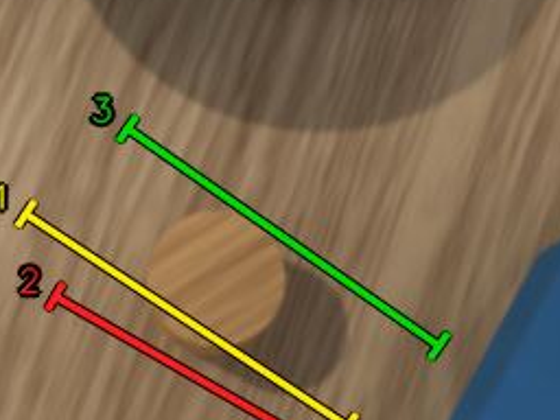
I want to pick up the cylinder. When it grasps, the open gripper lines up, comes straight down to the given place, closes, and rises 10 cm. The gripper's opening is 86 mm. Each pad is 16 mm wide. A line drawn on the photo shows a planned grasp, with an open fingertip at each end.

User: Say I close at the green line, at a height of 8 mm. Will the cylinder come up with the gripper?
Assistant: No.
